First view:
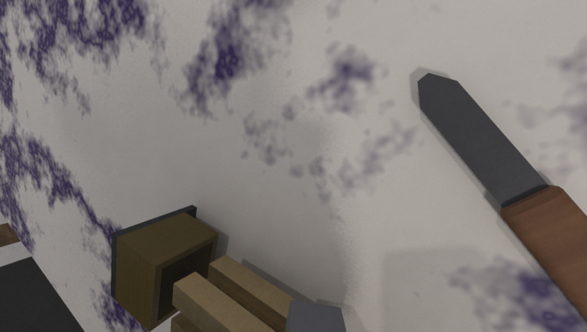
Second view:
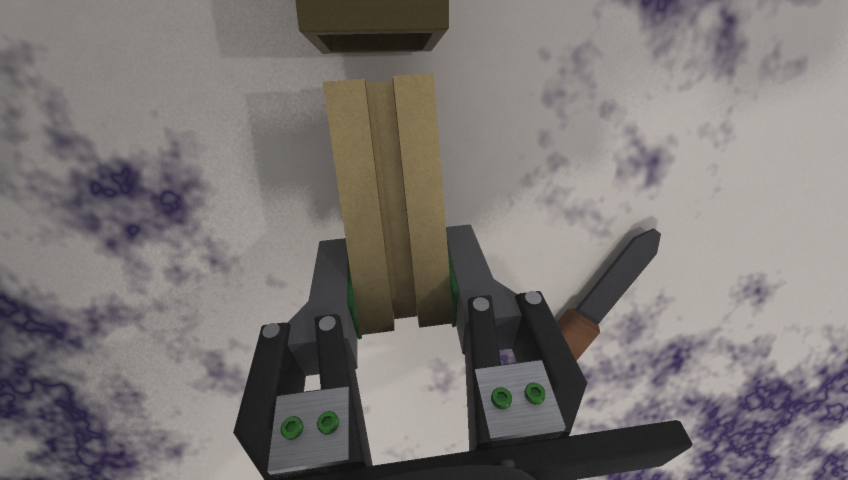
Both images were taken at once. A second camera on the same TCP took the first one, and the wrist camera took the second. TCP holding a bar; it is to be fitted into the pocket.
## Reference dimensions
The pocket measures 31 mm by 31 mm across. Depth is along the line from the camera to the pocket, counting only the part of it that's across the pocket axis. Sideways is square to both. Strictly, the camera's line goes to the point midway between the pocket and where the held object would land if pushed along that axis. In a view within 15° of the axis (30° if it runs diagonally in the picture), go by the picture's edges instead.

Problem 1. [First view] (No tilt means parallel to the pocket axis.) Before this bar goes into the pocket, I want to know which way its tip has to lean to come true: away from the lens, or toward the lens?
Toward the lens
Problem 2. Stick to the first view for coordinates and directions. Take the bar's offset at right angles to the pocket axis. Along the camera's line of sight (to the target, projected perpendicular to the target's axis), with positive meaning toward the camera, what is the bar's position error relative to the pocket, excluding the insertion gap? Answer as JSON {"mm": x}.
{"mm": 1}
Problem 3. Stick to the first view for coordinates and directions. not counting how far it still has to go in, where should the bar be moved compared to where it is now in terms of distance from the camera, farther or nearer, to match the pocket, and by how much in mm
farther, 1 mm
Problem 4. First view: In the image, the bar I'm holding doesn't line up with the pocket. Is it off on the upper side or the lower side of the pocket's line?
lower
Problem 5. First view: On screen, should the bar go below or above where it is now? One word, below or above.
above
